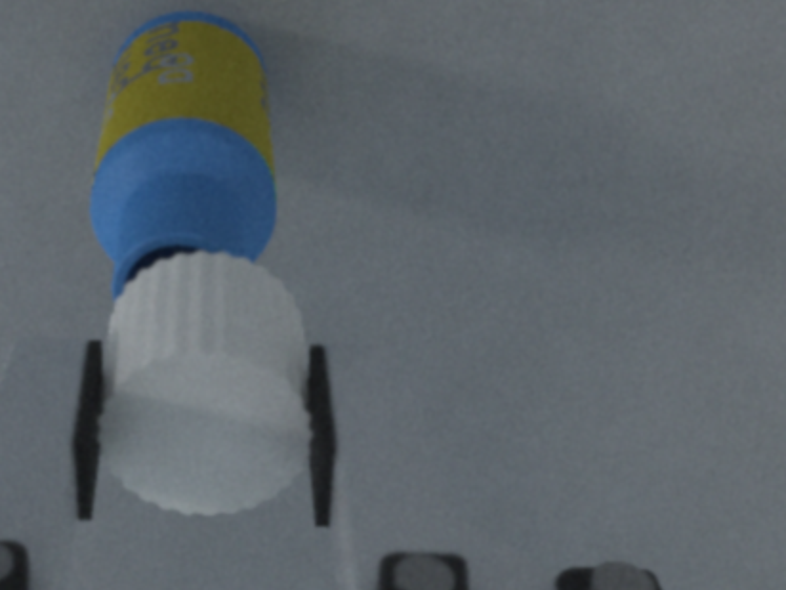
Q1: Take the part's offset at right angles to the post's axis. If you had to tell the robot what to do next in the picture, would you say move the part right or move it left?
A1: I'd say move it left.
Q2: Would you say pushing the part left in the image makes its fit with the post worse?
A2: No
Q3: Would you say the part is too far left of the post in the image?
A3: No
